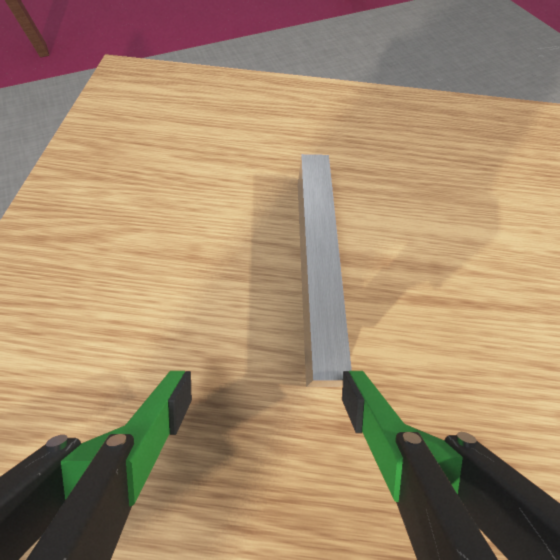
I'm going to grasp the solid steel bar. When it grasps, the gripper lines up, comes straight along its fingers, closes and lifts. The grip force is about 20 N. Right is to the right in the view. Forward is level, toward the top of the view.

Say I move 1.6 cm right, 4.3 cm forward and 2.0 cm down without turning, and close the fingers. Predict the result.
It's held firmly, and lifts cleanly.
